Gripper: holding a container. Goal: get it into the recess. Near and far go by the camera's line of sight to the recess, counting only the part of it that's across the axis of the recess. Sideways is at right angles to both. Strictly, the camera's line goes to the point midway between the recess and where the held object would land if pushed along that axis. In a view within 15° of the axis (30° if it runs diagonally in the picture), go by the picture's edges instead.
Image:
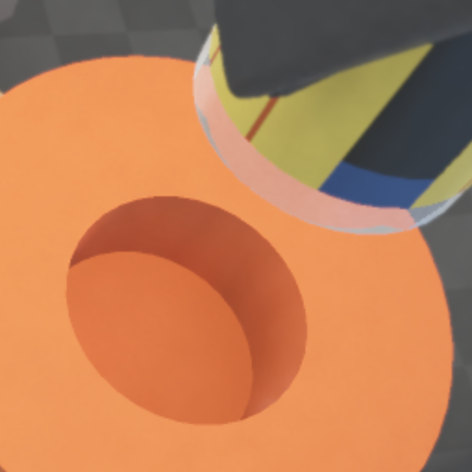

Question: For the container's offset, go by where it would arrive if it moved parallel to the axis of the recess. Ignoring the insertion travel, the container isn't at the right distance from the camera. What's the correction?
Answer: Bring it closer to the camera.
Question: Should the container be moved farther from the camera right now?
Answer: No
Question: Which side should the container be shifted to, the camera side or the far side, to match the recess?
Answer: The camera side, 3.8 mm.
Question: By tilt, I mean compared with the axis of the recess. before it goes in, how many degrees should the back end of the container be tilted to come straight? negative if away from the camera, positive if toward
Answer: +3°
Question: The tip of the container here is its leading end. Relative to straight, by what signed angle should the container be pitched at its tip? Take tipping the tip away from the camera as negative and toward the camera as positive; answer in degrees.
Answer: -3°
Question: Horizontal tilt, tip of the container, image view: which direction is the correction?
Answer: Left
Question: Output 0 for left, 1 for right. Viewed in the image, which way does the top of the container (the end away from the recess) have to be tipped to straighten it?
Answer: 1
